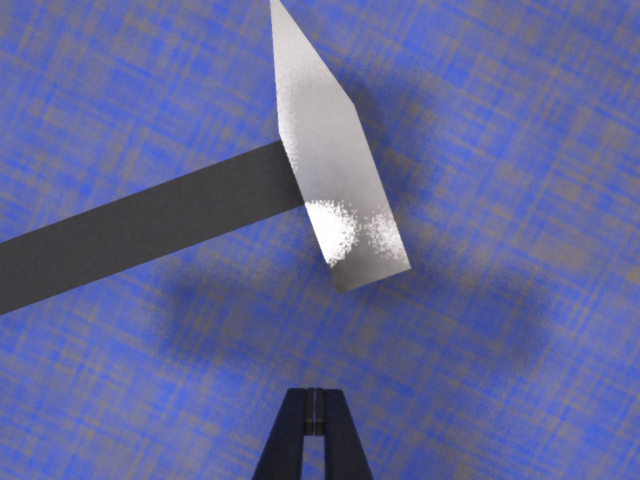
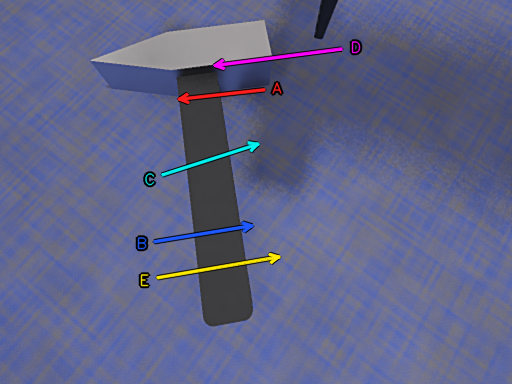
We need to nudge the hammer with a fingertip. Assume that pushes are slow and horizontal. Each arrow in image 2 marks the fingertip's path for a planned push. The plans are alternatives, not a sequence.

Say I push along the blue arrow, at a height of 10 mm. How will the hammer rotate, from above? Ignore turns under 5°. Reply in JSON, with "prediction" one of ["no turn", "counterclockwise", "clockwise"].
{"prediction": "counterclockwise"}

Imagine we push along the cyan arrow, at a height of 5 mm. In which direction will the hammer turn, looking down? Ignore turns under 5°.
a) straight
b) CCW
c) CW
b

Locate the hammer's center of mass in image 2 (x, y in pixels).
(202, 72)

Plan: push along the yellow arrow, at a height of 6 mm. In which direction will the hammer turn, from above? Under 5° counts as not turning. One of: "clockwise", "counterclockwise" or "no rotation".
counterclockwise
